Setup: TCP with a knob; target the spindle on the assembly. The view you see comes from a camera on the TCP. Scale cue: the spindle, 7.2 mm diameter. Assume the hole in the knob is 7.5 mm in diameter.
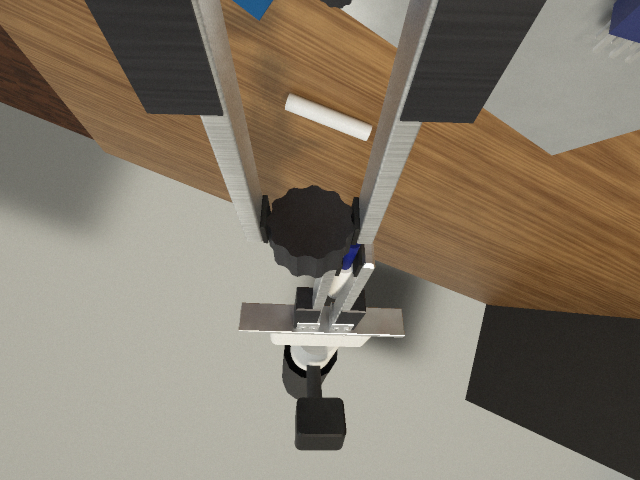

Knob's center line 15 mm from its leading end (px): [310, 222]
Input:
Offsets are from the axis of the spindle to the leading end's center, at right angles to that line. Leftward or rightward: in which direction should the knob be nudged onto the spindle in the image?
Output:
Rightward
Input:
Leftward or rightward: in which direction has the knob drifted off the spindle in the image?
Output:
Leftward
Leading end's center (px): [310, 241]
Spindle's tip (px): [353, 241]
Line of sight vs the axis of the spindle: 21°
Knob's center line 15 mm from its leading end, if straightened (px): [310, 229]
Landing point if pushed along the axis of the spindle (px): [309, 247]
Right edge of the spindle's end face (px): [361, 242]
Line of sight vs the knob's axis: 30°
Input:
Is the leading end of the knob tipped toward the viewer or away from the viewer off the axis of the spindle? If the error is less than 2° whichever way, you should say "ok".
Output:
Toward
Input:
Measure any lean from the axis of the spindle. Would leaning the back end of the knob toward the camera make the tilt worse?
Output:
No
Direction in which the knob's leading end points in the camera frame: [-0.04, 0.51, 0.86]
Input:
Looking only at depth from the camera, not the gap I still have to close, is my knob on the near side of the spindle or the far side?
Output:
It's on the near side.
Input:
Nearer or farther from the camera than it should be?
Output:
nearer
